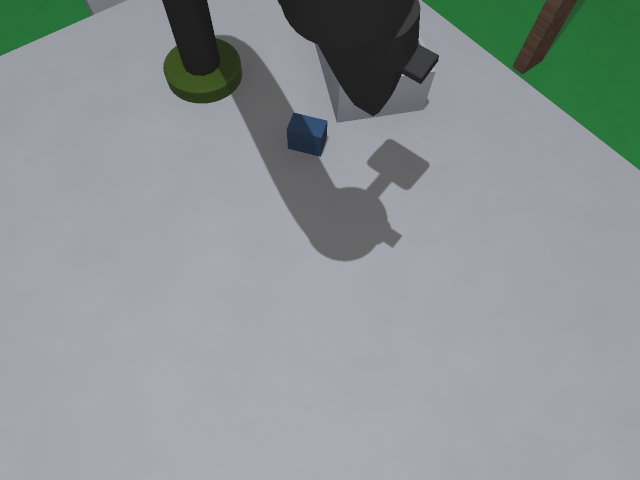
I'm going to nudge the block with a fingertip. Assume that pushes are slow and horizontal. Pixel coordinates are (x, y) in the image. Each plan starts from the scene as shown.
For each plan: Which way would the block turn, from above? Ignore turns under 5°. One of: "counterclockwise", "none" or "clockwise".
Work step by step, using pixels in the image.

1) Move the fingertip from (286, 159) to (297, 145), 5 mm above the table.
Center of mass: (307, 135)
Looking along the push, its line passes 7 mm left of the center of mass.
Pushing on the left turns it clockwise.
Answer: clockwise

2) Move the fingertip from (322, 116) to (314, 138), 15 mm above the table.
Center of mass: (307, 135)
Looking along the push, its line passes 8 mm left of the center of mass.
Pushing on the left turns it clockwise.
Answer: clockwise
